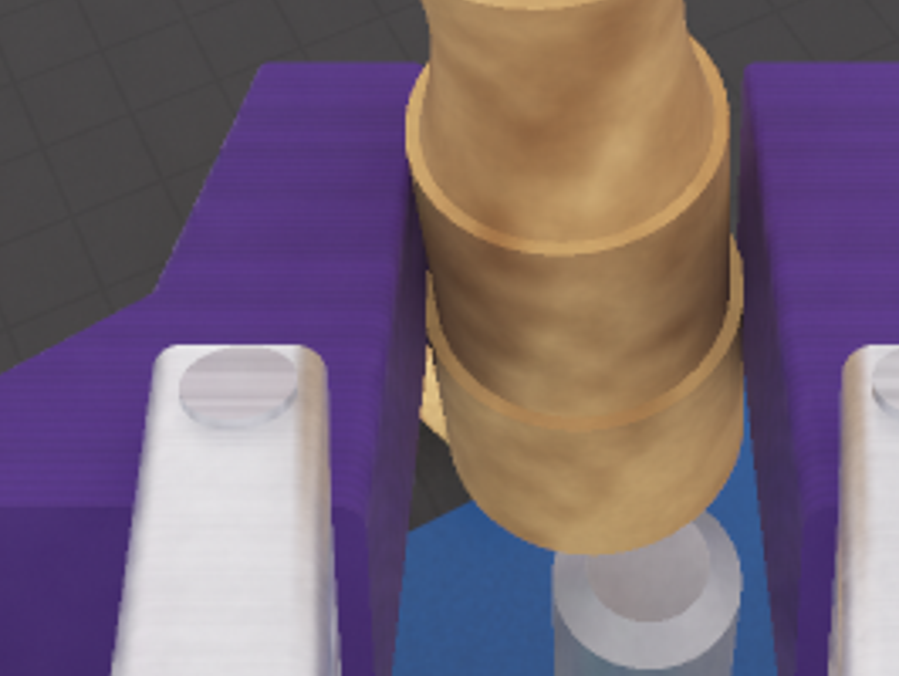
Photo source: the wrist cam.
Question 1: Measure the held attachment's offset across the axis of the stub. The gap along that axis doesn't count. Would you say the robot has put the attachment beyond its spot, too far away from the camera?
Yes

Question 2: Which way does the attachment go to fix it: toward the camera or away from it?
Toward the camera, 2.2 mm.

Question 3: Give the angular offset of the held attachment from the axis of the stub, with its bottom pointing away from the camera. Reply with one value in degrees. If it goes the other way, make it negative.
0

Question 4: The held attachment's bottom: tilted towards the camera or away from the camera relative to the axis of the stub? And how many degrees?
0°

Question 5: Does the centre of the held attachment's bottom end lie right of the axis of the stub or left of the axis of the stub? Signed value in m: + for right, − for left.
-0.0033

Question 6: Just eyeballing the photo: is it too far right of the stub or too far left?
It's too far left.

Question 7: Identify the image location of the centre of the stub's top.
[647, 562]

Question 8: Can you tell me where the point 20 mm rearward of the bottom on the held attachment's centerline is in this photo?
[576, 218]

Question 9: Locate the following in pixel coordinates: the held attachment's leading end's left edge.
[449, 417]

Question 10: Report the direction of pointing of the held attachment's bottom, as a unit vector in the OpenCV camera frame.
[0.05, 0.68, 0.73]

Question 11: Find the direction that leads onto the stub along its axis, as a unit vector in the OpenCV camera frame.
[0.00, 0.69, 0.73]

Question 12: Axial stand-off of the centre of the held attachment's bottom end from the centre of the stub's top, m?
0.0131 m

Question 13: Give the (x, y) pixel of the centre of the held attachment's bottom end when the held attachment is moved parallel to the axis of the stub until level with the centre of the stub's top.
[594, 526]

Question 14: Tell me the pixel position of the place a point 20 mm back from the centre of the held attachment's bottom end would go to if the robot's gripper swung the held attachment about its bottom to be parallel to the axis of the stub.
[597, 217]

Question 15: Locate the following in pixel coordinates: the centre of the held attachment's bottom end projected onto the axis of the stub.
[652, 455]

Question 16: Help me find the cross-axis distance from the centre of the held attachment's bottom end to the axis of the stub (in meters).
0.0040
